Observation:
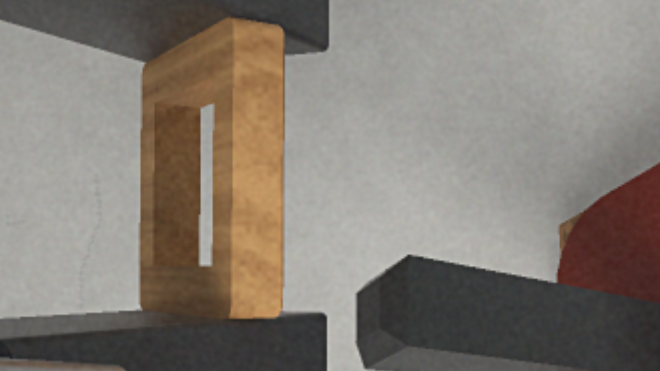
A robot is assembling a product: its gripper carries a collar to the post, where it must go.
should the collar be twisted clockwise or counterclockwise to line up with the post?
counterclockwise

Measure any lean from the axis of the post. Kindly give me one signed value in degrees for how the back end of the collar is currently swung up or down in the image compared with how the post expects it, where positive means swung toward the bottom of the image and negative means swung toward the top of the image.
+9°

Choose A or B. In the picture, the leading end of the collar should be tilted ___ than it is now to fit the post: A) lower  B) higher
A

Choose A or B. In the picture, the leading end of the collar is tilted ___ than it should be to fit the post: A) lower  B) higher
B

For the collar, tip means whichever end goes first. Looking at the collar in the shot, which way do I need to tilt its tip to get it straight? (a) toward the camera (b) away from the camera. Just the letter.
a

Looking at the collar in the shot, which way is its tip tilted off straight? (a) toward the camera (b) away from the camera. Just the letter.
b

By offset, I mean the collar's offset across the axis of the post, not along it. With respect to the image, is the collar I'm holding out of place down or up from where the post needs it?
up

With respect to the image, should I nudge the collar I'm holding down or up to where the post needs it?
down

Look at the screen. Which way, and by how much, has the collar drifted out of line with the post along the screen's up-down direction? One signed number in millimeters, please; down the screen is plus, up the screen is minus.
-9.7 mm

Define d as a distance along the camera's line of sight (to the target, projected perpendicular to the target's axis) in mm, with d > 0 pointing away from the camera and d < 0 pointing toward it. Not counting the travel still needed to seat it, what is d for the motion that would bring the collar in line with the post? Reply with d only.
-3.9
